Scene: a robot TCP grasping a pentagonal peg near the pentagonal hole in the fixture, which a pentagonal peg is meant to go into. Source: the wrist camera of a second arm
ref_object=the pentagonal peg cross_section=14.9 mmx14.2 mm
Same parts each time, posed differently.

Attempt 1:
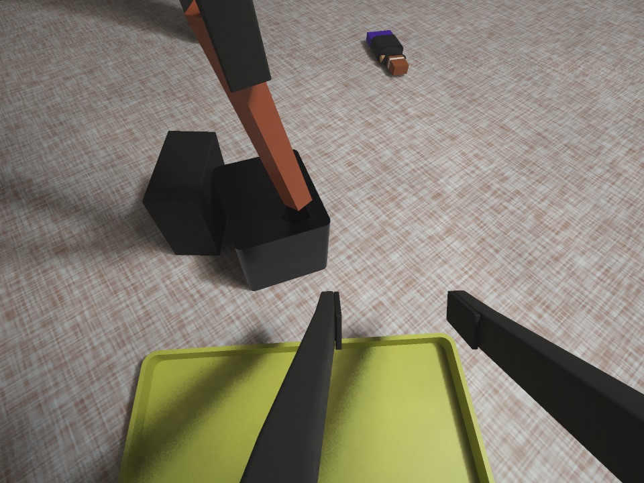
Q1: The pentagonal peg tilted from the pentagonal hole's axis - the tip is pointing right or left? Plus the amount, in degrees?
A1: Right, 13.1°
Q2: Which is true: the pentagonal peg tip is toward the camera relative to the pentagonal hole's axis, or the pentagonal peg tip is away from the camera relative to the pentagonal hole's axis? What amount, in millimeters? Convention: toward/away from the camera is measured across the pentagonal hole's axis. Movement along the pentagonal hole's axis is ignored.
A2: Toward, 1.2 mm
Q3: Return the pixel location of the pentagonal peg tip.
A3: [298, 198]
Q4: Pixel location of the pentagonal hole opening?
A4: [296, 212]
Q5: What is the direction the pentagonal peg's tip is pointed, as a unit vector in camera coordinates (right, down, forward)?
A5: [0.19, 0.46, 0.87]

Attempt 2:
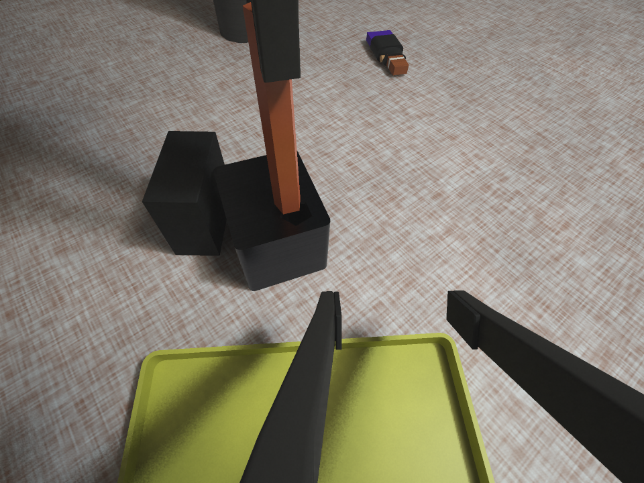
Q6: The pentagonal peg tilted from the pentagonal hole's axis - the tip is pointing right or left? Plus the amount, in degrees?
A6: Right, 1.1°
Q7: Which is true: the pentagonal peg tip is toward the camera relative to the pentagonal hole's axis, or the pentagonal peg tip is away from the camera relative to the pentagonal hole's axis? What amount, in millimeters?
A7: Away, 4.6 mm
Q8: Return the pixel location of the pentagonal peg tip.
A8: [288, 204]
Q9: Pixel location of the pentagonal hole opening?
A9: [296, 212]
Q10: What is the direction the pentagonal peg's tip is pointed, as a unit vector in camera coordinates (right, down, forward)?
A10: [0.00, 0.59, 0.81]
